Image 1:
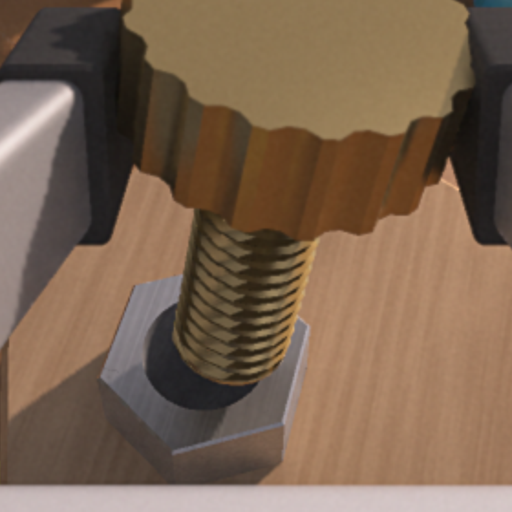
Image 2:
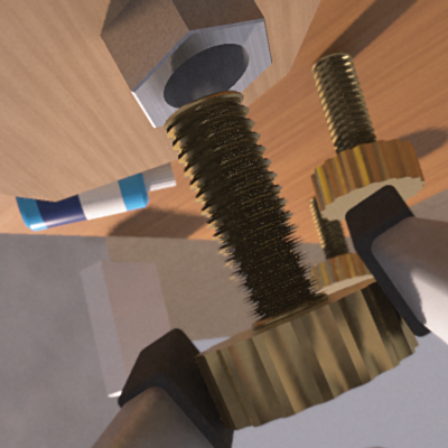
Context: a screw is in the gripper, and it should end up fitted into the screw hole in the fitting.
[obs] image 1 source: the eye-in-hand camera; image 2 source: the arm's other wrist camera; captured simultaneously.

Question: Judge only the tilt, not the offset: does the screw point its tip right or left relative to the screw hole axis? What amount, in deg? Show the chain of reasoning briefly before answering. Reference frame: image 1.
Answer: Tip at [230, 338]
50 mm back along its center line: [297, 48]
If it were straight, that would be at [225, 100]
The difference has a component of 75.8 px right
At about 9.52 px/mm, that's 75.8 / 9.52 = 8.0 mm
Its tail end leans asin(8.0 / 50) = 9° that way, so its tip points left
So: Left, 9°
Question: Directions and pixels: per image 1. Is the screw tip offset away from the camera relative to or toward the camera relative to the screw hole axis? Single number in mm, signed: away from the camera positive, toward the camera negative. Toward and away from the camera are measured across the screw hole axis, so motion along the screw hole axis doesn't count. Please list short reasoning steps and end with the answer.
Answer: Image 1: tip at [230, 338], screw hole at [205, 350]
Image 2: tip at [202, 109], screw hole at [207, 77]
Let g be the gap along the axis, d the offset away from image 1's camera, and s the offset to the right in image 1
s ≈ 3.5 mm
In image 1 it looks 1.3 mm out along the axis: 0.47 g + 0.88 d - 0.02 s = 1.3
In image 2 it looks 4.3 mm out along the axis: 0.88 g + 0.46 d + 0.11 s = 4.3
Solving: g = 5.0 mm, d = -1.1 mm
So: -1.1
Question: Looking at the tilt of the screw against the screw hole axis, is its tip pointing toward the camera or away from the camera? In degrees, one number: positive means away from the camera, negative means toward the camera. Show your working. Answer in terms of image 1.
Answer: Tip at [230, 338]
50 mm back along its center line: [297, 48]
If it were straight, that would be at [225, 100]
The difference has a component of 56.5 px away from the camera
At about 7.16 px/mm, that's 56.5 / 7.16 = 7.9 mm
Its tail end leans asin(7.9 / 50) = 9° that way, so its tip points toward the camera
So: -9
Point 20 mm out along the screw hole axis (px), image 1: [201, 274]
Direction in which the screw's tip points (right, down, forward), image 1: [-0.18, 0.77, 0.61]
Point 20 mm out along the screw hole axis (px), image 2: [259, 167]
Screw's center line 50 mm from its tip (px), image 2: [311, 361]
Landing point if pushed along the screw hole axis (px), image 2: [189, 87]
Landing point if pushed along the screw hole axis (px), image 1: [231, 356]
